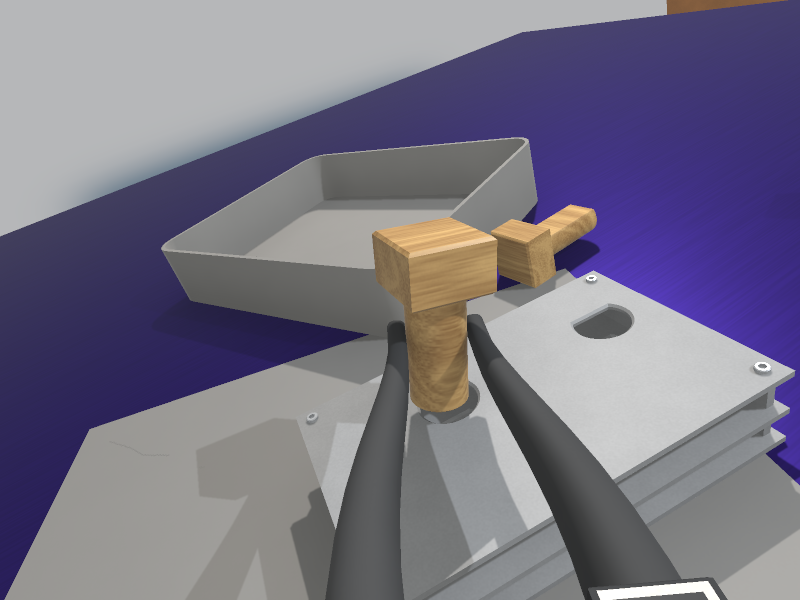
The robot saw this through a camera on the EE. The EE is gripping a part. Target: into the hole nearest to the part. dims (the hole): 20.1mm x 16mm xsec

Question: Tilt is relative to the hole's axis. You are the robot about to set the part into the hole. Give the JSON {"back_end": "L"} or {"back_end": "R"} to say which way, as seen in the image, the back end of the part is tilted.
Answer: {"back_end": "R"}

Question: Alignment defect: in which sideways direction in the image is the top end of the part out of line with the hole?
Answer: Right

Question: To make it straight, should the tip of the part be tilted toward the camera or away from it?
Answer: The tip should be tilted 6° away from the camera.

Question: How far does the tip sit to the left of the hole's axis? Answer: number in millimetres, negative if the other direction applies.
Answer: 2.5

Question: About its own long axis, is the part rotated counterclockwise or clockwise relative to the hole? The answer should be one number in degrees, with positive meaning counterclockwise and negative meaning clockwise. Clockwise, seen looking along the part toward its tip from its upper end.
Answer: 2

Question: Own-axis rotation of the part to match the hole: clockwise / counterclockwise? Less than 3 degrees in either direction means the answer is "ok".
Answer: ok

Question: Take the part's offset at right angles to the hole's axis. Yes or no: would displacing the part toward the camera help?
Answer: No

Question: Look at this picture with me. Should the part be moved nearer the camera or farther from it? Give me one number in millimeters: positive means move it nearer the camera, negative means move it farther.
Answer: -0.8 mm
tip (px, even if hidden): (439, 396)
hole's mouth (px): (448, 400)
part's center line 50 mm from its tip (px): (432, 254)
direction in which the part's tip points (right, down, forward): [0.07, 0.91, 0.40]
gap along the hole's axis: 3.4 mm
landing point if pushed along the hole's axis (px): (441, 403)
